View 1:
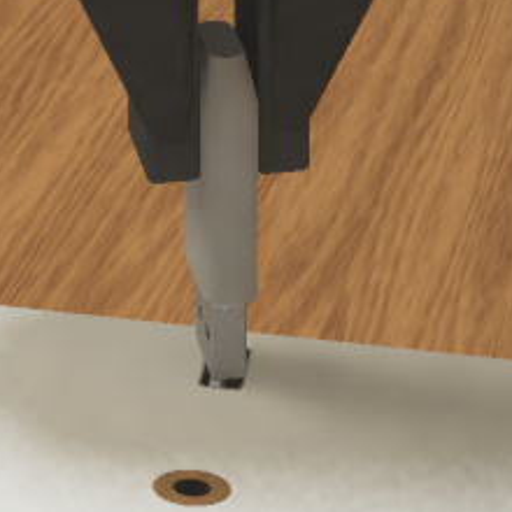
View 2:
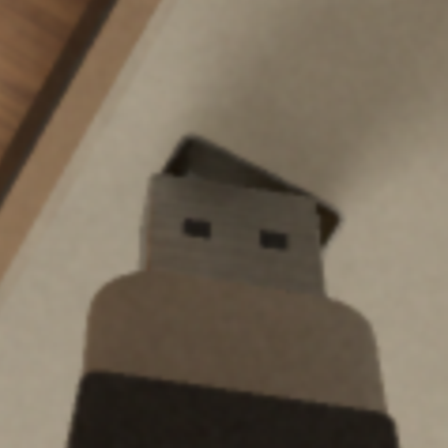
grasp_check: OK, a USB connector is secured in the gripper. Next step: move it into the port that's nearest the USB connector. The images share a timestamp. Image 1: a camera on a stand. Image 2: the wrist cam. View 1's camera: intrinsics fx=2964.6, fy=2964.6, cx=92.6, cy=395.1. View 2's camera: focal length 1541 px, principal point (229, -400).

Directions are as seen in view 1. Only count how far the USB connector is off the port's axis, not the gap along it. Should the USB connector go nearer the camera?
Yes

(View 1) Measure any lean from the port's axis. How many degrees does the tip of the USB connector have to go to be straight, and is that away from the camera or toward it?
4°, toward the camera

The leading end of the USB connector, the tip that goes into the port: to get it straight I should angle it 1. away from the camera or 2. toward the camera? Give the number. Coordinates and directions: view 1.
2

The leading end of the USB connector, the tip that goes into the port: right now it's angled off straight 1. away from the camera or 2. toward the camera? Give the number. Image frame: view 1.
1

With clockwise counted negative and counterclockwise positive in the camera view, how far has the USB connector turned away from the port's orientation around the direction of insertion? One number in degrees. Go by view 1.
+18°

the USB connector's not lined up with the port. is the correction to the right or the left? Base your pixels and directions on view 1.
to the right

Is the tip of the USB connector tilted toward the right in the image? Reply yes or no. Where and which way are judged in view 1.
yes
